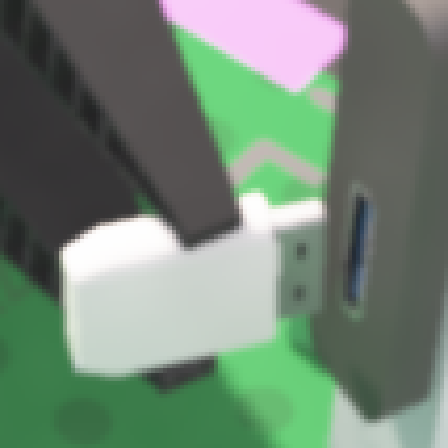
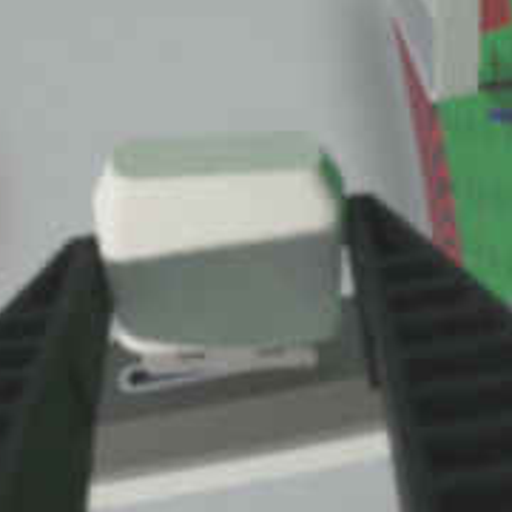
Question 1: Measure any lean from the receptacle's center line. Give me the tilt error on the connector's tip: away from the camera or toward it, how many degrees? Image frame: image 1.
Toward the camera, 13.4°
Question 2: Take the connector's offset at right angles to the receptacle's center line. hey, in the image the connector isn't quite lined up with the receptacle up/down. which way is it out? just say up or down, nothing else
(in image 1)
up
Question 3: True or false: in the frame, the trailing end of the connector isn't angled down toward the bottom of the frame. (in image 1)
True
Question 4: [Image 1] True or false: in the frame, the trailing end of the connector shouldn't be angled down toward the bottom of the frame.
False
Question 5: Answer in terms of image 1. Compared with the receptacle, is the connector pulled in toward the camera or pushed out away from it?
Pushed out
